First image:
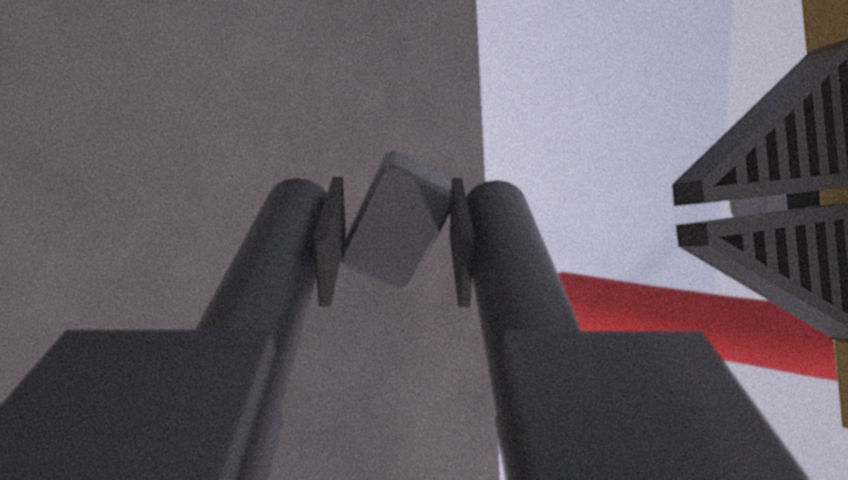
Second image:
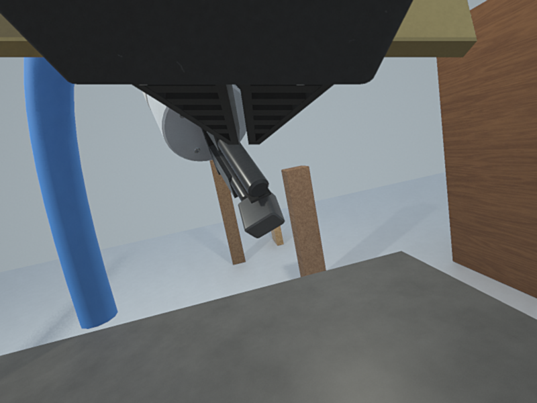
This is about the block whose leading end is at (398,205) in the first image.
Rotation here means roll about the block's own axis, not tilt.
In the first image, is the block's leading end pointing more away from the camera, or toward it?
Away
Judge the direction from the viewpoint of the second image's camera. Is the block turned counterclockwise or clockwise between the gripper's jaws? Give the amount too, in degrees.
Counterclockwise, 26°
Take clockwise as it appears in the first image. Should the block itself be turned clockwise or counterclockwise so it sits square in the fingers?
Counterclockwise
